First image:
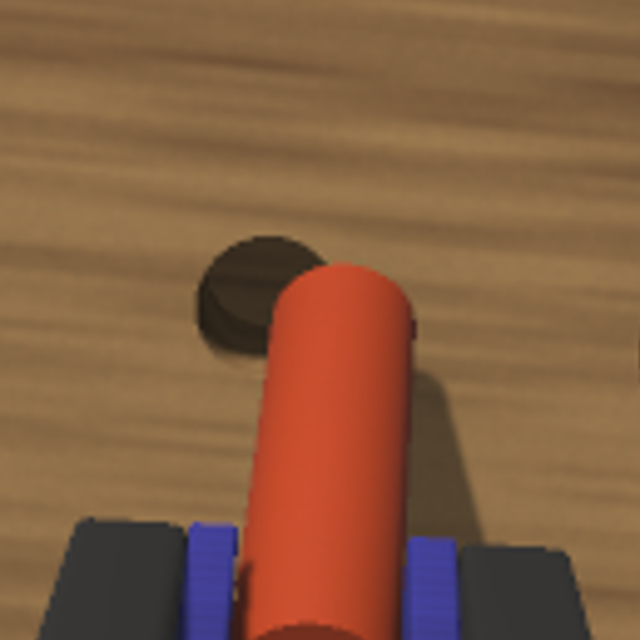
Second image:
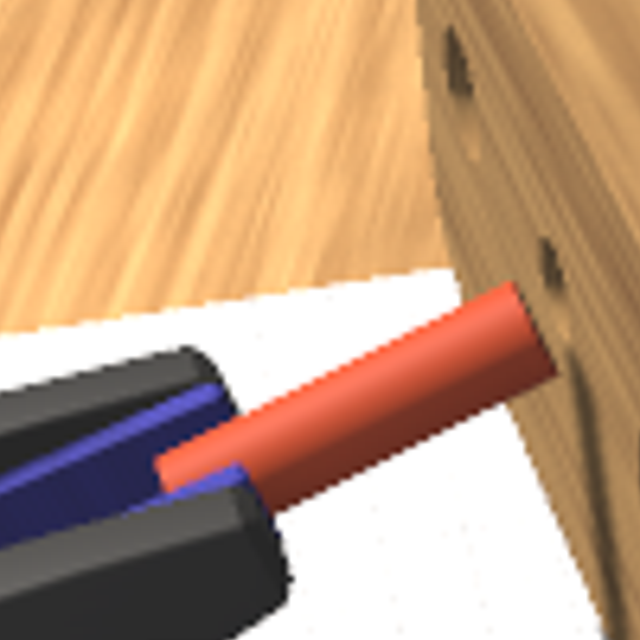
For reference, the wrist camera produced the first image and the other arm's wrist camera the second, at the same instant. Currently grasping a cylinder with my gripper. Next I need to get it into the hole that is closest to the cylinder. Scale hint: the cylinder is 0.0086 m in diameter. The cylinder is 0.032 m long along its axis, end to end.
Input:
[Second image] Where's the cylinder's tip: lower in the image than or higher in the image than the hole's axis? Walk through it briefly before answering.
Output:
Tip at (535,327), hole at (555,288)
Gap along the axis ≈ 2.9 mm
Pushed straight in, it lands at (571,320)
Its miss has a component of 34.4 px toward the bottom of the picture
Scale that way ≈ 12.38 px/mm
Offset = 34.4 / 12.38 = 2.8 mm
Answer: lower

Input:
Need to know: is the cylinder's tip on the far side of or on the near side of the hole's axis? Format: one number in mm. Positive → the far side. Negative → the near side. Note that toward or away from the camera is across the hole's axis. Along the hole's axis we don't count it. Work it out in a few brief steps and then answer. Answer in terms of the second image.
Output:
The second image: tip at (535,327), hole at (555,288)
The first image: tip at (344,325), hole at (268,307)
Let g be the gap along the axis, d the offset away from the second image's camera, and s the offset downward in the second image
s ≈ 2.8 mm
In the second image it looks 2.2 mm out along the axis: 0.98 g + 0.19 d = 2.2
In the first image it looks 4.6 mm across the axis (right is positive): -0.8 d + 0.6 s = 4.6
Solving: g = 3.0 mm, d = -3.6 mm
Answer: -3.6

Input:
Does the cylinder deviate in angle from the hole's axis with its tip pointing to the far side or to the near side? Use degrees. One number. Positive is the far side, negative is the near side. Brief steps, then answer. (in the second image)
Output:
If it were straight, the cylinder would be seen about 80° from end-on
It's seen about 93° from end-on
Its back end leans 93 - 80 = 13° to the far side, so its tip points to the near side
Answer: -13
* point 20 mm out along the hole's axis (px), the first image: (261,398)
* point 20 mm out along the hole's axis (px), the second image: (317,339)
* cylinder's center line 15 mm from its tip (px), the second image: (370,410)
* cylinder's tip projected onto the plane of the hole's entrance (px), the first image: (343,313)
